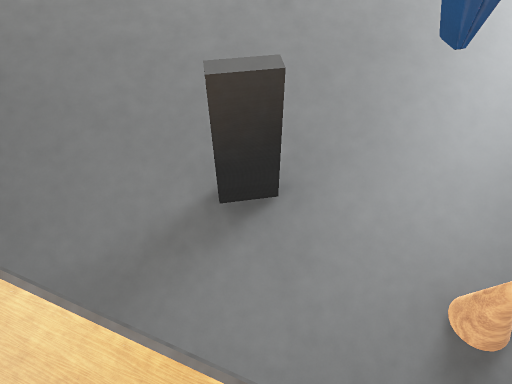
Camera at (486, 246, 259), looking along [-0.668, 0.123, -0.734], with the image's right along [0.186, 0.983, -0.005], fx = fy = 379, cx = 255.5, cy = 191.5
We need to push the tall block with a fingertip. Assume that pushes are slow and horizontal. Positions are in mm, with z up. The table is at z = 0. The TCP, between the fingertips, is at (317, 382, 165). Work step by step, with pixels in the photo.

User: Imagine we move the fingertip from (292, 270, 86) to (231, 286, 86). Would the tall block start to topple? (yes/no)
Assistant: Center of mass: (246, 138)
Path: (239, 154) to (246, 101)
The push is 86 mm up, and the edge of the base is 11 mm past the center of mass.
Tipping takes table friction over about 0.1, and most tables have more.
Answer: yes
